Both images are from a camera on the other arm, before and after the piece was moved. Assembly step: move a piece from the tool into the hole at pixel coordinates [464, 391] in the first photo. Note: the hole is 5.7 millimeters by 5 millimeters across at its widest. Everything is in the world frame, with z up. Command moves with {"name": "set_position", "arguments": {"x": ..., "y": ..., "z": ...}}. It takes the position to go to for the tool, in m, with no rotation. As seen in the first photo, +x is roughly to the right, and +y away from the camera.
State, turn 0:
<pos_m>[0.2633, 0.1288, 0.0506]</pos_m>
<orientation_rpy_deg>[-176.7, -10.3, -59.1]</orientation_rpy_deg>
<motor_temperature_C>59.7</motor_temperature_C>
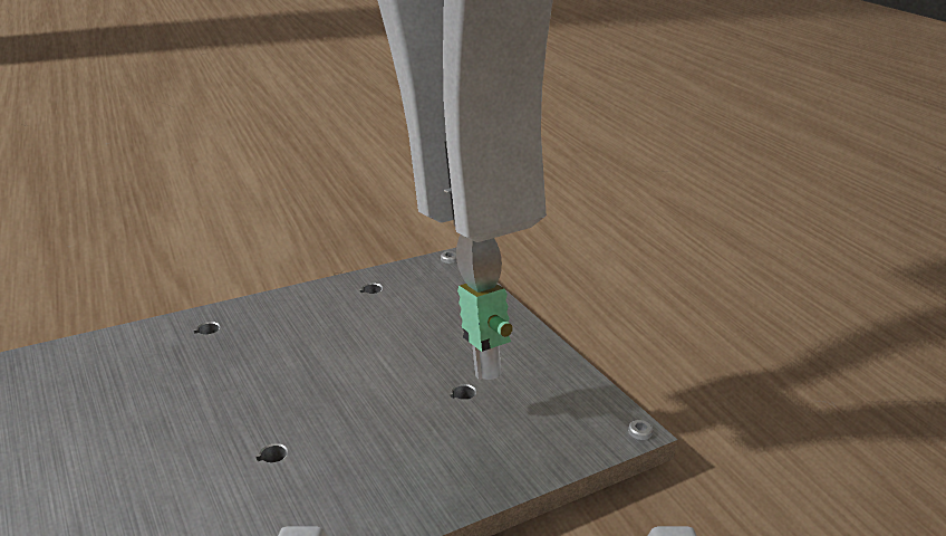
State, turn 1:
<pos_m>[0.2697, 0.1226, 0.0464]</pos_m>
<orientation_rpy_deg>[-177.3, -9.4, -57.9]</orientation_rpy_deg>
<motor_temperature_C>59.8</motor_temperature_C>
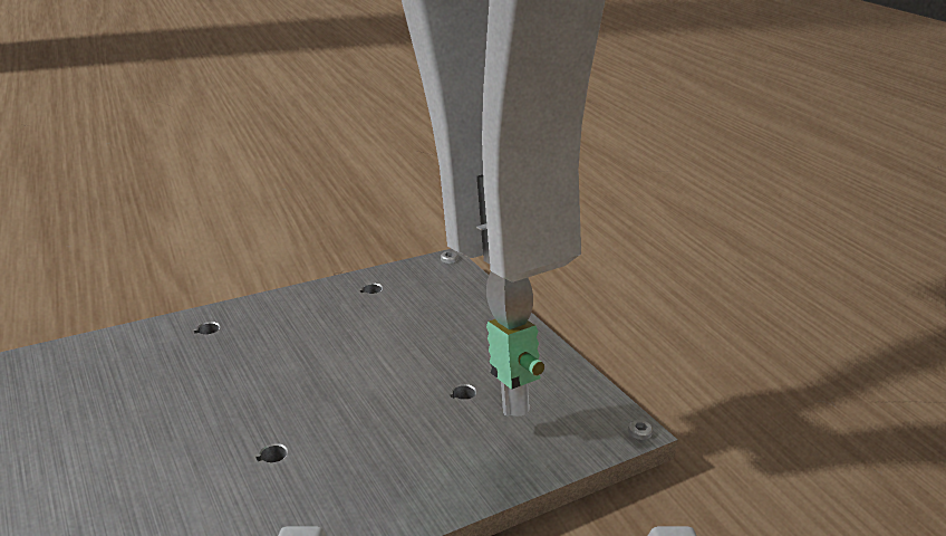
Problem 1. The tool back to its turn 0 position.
{"name": "set_position", "arguments": {"x": 0.2633, "y": 0.1288, "z": 0.0506}}

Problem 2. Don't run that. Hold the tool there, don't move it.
{"name": "set_position", "arguments": {"x": 0.2697, "y": 0.1226, "z": 0.0464}}

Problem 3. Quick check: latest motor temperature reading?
59.8 C
